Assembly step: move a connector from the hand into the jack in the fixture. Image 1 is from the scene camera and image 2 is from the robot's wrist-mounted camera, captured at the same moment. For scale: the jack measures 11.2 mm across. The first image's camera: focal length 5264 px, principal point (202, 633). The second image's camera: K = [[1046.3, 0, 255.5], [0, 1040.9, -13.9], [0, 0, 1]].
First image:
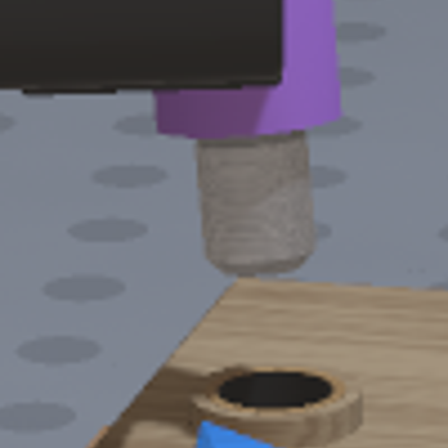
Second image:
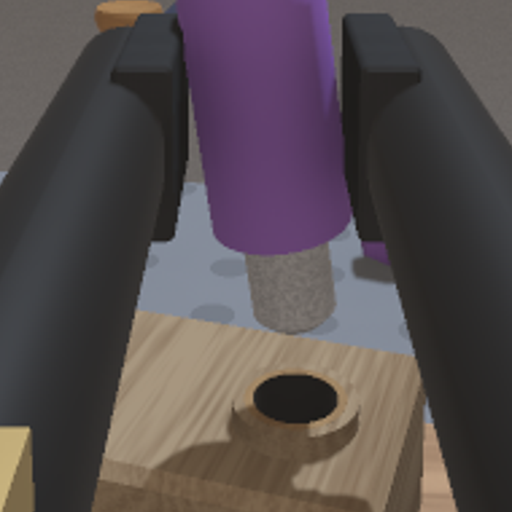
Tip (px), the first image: (262, 269)
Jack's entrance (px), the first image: (275, 390)
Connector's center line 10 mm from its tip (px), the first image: (252, 163)
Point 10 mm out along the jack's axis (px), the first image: (273, 289)
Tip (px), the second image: (296, 317)
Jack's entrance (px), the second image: (295, 398)
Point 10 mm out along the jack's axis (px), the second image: (296, 328)
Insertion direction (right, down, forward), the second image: [0.00, 0.98, 0.20]
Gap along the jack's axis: 12.1 mm
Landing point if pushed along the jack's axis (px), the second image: (295, 402)
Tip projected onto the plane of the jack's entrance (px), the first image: (264, 390)
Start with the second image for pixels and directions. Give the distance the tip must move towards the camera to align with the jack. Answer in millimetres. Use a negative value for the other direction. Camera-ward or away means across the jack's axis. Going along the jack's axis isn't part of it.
-1.0
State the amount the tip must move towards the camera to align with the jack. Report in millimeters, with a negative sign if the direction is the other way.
-1.0
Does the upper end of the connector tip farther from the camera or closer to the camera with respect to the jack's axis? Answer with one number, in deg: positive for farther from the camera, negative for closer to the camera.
-4
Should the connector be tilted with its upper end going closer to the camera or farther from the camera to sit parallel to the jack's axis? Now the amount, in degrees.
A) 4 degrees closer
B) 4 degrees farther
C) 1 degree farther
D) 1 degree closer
B
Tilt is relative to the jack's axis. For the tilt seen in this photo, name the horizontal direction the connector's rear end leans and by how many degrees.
Left, 8°
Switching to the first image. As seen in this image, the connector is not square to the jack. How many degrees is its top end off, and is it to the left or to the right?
4 degrees, to the left
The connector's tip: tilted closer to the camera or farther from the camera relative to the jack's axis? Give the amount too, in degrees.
8 degrees closer
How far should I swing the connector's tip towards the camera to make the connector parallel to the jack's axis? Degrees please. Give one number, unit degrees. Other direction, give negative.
-8
